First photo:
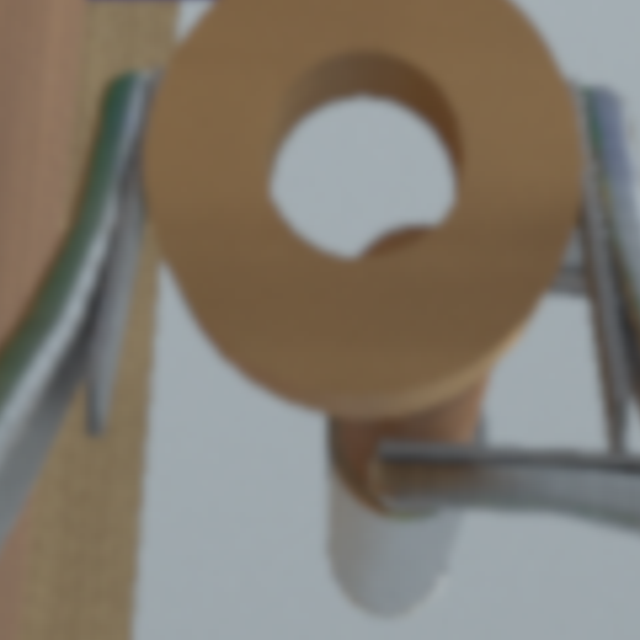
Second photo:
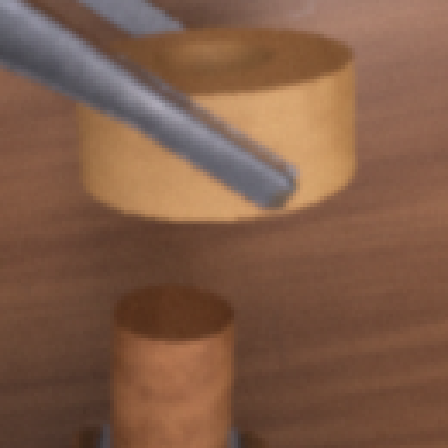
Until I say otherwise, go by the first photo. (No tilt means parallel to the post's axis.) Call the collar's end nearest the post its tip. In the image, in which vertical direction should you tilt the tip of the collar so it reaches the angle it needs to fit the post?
Down

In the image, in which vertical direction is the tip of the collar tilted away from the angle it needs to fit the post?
Up

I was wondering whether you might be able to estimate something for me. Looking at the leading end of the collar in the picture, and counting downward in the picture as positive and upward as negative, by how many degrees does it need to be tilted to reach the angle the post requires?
+5°

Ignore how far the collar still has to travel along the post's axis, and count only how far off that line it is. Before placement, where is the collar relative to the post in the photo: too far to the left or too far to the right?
It's too far to the left.

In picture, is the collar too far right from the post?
No

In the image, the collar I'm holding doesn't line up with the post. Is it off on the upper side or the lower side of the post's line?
upper

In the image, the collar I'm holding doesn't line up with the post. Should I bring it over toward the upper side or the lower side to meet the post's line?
lower
